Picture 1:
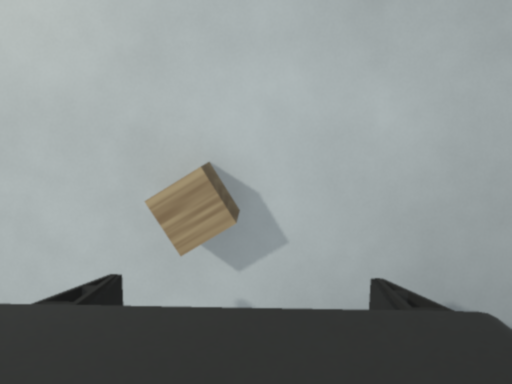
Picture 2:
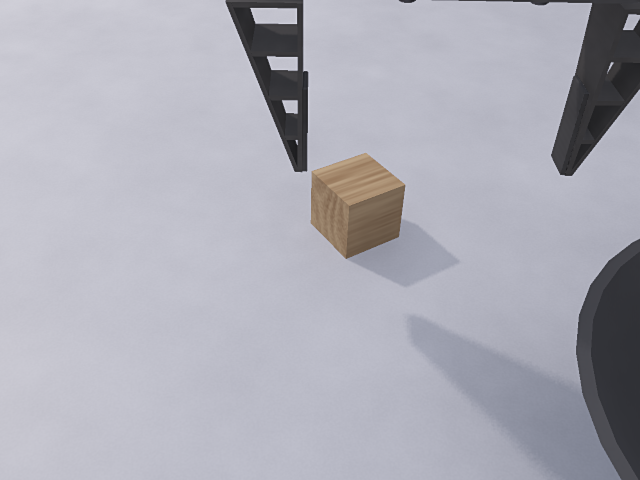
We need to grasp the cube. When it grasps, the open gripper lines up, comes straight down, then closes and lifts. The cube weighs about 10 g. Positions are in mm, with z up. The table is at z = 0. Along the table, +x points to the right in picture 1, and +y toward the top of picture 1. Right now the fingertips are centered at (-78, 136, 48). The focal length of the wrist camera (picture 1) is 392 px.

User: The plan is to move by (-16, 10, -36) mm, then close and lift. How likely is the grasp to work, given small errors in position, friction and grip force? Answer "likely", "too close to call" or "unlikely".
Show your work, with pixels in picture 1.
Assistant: Open fingertips: (114, 235) and (310, 238)
Their height above the table: 12 mm
Way in: clear.
The fingers overlap it by 14 mm from their tips.
They meet a corner or a slope.
That's too steep for friction to hold.
Answer: unlikely

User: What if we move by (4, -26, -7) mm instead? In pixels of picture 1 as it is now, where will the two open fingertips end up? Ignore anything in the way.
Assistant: (144, 350) and (371, 354)

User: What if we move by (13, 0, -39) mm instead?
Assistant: (183, 255) and (374, 258)
